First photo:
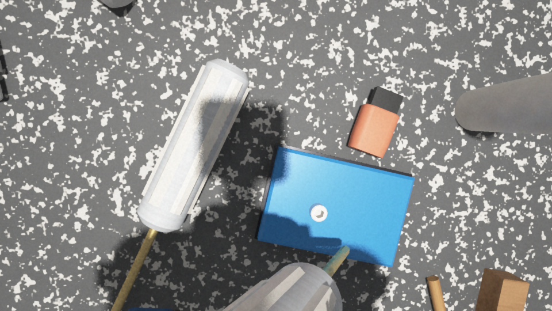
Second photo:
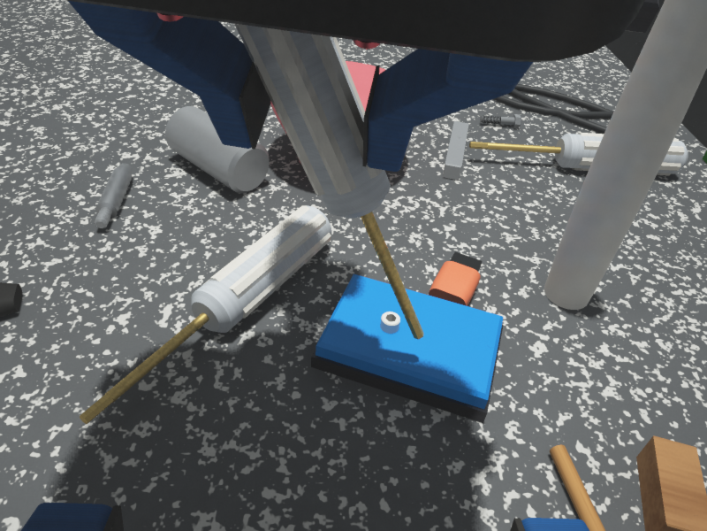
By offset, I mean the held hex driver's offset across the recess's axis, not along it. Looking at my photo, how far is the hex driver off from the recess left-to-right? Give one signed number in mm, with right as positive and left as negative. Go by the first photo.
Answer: +9.5 mm
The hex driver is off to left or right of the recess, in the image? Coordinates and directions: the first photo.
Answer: Right
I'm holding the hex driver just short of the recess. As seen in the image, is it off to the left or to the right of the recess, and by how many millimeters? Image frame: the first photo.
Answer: To the right, 9.5 mm
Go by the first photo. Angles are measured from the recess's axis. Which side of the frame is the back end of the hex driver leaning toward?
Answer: Left
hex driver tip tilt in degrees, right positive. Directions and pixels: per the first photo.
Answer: 27
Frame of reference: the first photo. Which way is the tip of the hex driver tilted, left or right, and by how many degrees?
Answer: Right, 27 degrees
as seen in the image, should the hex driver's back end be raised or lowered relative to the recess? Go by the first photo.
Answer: it should be lowered.
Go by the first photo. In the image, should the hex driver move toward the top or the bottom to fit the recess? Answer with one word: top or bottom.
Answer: top
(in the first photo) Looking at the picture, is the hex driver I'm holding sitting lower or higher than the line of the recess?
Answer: lower
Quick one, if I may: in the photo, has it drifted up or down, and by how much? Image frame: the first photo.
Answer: Down, 13.4 mm
